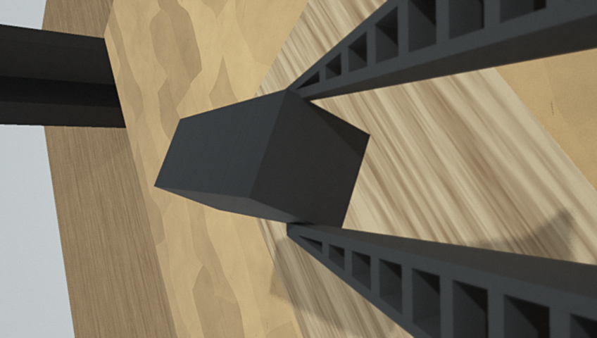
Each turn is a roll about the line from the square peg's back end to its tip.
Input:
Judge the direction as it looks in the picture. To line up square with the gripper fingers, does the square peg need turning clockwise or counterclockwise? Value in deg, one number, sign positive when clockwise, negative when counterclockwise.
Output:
-23
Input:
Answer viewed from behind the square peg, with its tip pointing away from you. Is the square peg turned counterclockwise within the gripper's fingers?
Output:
No
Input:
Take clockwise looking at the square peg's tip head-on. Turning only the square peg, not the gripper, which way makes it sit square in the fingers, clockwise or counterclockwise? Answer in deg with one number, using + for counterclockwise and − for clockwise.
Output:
-23
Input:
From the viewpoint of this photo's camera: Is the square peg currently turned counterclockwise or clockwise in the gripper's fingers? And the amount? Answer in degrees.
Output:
23° clockwise
